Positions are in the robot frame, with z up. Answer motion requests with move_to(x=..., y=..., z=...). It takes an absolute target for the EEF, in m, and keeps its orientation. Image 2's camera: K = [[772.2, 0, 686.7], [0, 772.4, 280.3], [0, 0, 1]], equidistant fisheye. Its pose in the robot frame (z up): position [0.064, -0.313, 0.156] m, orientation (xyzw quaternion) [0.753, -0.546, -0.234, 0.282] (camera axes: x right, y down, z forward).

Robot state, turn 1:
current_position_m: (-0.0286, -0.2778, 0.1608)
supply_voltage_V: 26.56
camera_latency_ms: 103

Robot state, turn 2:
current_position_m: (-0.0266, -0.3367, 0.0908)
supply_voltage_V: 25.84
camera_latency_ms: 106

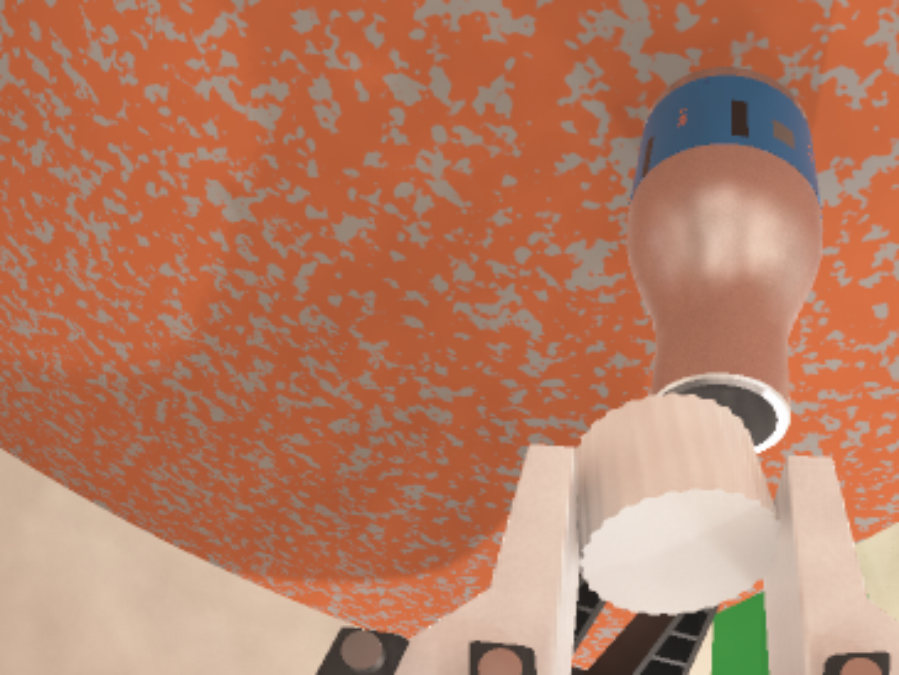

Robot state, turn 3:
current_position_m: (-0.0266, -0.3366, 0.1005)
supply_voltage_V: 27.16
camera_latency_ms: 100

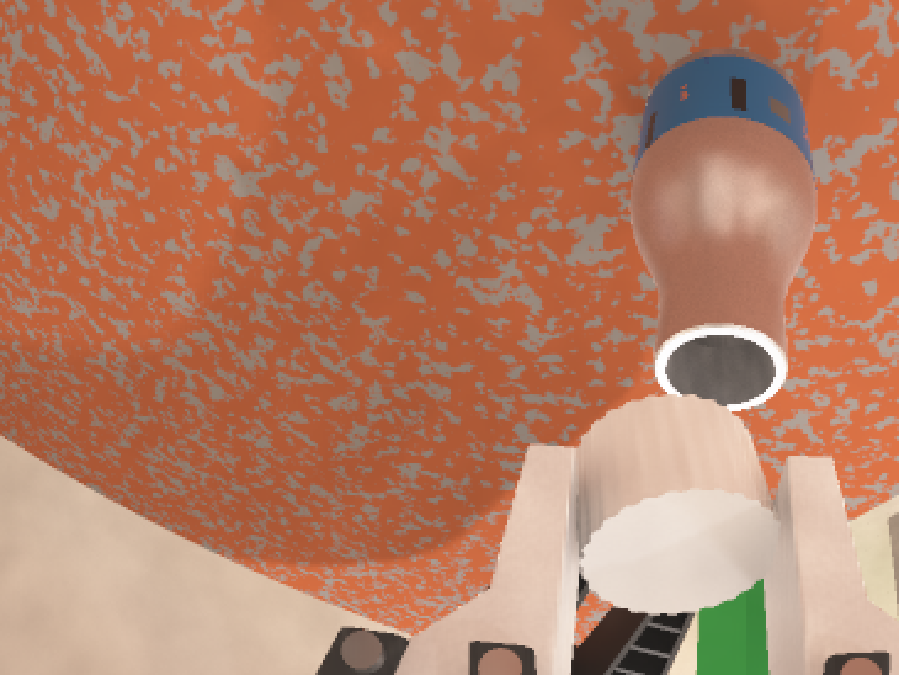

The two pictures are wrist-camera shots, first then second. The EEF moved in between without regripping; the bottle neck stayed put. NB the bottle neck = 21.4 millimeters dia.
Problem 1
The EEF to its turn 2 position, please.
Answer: move_to(x=-0.0266, y=-0.3367, z=0.0908)
